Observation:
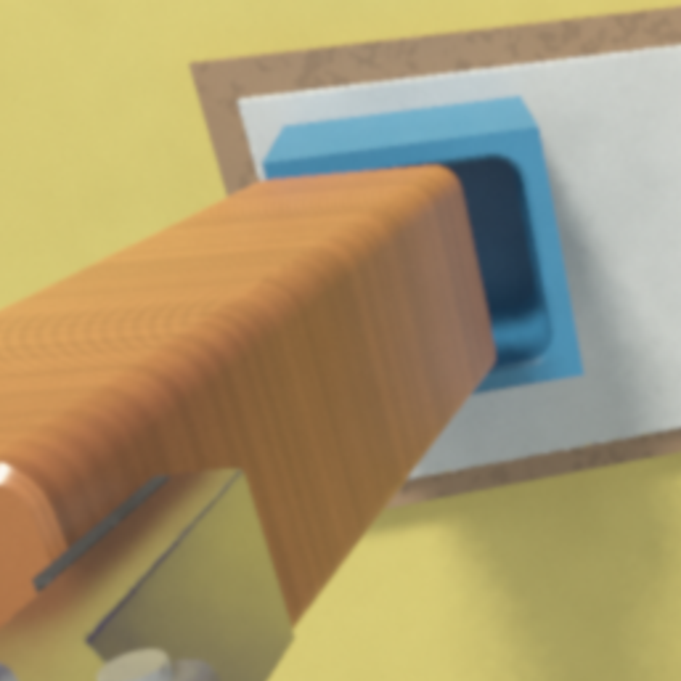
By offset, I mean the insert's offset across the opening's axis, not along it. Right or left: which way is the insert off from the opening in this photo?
It's off to the left.

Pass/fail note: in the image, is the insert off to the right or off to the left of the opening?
Off to the left

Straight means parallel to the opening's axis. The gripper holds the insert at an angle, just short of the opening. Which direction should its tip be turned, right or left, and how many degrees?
Left, 17 degrees

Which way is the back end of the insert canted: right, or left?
It's canted left.

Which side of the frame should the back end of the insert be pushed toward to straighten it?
Right

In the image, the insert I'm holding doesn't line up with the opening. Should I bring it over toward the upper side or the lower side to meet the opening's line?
lower

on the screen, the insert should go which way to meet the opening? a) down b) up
a

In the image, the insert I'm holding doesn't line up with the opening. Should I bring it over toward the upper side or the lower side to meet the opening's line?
lower
